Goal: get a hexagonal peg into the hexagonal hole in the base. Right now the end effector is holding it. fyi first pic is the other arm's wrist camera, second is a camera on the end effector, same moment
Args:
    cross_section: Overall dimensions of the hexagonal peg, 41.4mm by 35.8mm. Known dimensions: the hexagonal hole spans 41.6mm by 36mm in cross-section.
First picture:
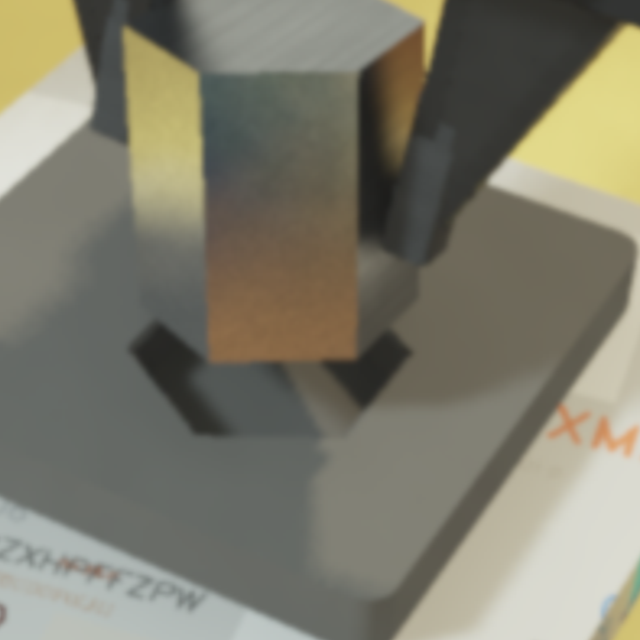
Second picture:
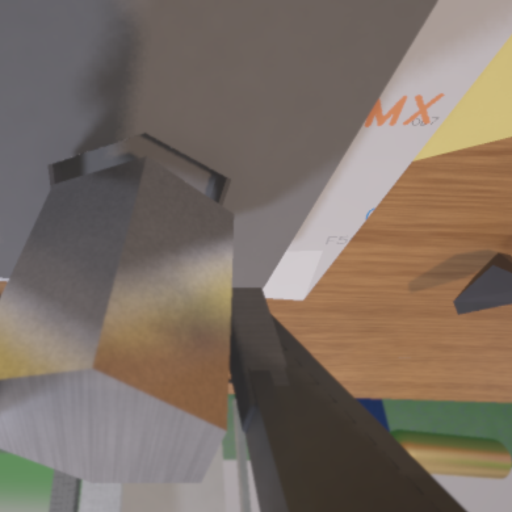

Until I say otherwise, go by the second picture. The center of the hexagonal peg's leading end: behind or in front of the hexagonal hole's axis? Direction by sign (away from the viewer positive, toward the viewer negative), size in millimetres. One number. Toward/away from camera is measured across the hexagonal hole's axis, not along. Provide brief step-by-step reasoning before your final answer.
The second picture: leading end at [139, 236], hexagonal hole at [137, 205]
The first picture: leading end at [279, 301], hexagonal hole at [270, 350]
Let g be the gap along the axis, d the offset away from the second picture's camera, and s the offset to the right in the second picture
s ≈ 0.8 mm
In the second picture it looks 6.5 mm out along the axis: 0.78 g + 0.62 d = 6.5
In the first picture it looks 7.3 mm out along the axis: 0.75 g - 0.59 d - 0.3 s = 7.3
Solving: g = 9.2 mm, d = -1.1 mm
Answer: -1.1

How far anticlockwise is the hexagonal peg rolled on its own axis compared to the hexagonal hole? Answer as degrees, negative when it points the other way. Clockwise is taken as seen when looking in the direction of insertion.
1

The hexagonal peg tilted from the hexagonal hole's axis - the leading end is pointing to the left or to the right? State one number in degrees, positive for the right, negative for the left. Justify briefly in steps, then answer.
Leading end at [139, 236]
30 mm back along its center line: [110, 362]
If it were straight, that would be at [132, 377]
The difference has a component of 23.1 px to the left
At about 5.88 px/mm, that's 23.1 / 5.88 = 3.9 mm
Its rear end leans asin(3.9 / 30) = 7° that way, so its leading end points to the right
Answer: 7

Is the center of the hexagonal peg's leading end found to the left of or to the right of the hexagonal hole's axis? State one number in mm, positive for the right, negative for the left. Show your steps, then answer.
Leading end at [139, 236], hexagonal hole at [137, 205]
Gap along the axis ≈ 9.2 mm
Pushed straight in, it lands at [140, 202]
Its miss has a component of 3.5 px to the right
Scale that way ≈ 4.51 px/mm
Offset = 3.5 / 4.51 = 0.8 mm
Answer: 0.8

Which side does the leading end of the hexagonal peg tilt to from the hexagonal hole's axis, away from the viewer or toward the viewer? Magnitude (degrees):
10 degrees away

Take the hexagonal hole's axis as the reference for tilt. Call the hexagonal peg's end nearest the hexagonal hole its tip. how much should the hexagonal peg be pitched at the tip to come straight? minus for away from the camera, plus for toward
+10°

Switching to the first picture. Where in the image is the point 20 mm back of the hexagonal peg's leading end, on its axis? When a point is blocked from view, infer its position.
[277, 176]

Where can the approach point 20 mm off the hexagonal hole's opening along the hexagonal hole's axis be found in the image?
[273, 246]

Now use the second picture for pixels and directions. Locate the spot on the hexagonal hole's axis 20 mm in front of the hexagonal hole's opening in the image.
[133, 284]

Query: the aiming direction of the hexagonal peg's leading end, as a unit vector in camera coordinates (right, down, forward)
[0.14, -0.70, 0.70]

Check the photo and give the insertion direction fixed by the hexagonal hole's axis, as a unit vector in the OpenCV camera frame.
[0.02, -0.83, 0.56]

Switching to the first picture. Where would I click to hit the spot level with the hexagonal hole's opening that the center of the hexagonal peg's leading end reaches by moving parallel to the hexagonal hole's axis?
[278, 348]
